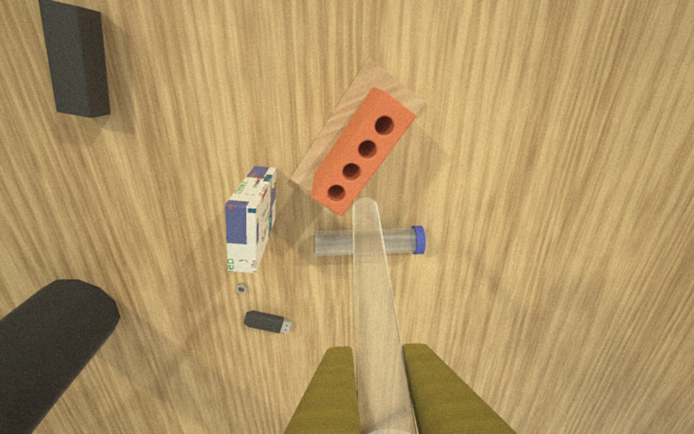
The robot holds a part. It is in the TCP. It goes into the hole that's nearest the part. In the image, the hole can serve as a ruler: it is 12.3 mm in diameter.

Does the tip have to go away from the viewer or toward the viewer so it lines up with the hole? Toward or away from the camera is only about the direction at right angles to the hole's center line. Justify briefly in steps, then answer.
Tip at (364,207), hole at (351,172)
Gap along the axis ≈ 75.9 mm
Pushed straight in, it lands at (352,163)
Its miss has a component of 8.5 px toward the viewer
Scale that way ≈ 1.45 px/mm
Offset = 8.5 / 1.45 = 5.9 mm
=> Away
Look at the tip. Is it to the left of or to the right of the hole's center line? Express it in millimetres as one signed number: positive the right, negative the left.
+2.2
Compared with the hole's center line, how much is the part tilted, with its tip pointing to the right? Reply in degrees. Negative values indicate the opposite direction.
+5
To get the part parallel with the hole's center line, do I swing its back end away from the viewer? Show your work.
Tip at (364,207)
50 mm back along its center line: (372,283)
If it were straight, that would be at (382,271)
The difference has a component of 10.1 px away from the viewer
At about 2.64 px/mm, that's 10.1 / 2.64 = 3.8 mm
Its back end leans asin(3.8 / 50) = 4° that way, so its tip points toward the viewer
=> No
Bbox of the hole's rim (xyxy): [342, 163, 360, 181]
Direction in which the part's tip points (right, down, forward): [0.00, -0.50, 0.87]
